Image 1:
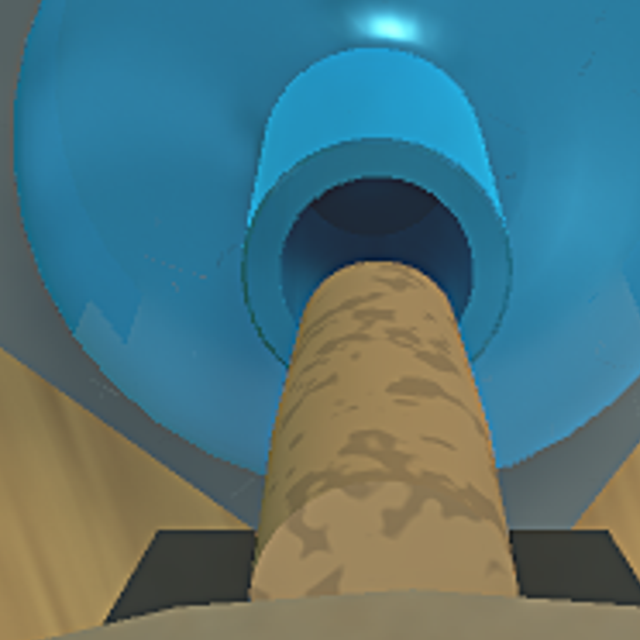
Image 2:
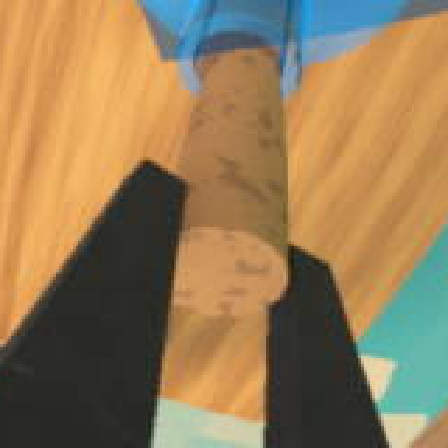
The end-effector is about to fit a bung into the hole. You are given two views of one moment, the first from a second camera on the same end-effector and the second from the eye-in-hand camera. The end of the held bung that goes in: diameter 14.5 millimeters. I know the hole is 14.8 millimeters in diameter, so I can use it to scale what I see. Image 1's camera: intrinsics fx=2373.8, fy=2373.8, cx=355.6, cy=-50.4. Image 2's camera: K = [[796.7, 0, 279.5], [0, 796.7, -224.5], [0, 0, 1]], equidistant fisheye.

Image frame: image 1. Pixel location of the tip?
(378, 335)
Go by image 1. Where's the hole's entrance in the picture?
(376, 272)
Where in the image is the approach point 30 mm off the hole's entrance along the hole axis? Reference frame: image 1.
(380, 393)
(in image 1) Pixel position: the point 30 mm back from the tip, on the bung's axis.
(382, 518)
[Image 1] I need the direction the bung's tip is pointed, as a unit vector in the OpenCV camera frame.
[0.00, -0.22, 0.98]
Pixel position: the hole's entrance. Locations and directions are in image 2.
(237, 67)
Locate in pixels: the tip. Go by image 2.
(243, 81)
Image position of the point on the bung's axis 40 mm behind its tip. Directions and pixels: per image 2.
(218, 267)
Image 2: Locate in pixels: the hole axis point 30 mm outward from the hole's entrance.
(207, 196)
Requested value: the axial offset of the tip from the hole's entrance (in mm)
6.7 mm
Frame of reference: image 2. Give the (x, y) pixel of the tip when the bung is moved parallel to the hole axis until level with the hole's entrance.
(248, 56)
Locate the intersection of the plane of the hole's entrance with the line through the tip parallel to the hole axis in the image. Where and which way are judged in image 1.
(377, 310)
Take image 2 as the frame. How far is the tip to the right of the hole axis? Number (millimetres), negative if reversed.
+1.3
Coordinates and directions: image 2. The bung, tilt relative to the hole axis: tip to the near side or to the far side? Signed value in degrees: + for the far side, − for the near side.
+5
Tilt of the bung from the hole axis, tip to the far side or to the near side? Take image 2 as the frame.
far side
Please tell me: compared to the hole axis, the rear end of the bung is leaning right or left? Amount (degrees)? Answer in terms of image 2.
right, 2 degrees
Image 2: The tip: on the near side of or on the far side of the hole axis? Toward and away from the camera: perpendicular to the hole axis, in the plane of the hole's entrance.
near side
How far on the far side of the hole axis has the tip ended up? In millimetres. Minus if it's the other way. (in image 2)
-2.7
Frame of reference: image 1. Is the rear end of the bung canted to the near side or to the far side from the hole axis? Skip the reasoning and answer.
far side
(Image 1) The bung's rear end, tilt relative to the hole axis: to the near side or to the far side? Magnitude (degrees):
far side, 5 degrees
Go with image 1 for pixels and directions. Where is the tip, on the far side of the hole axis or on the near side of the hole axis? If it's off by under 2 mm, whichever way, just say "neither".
far side
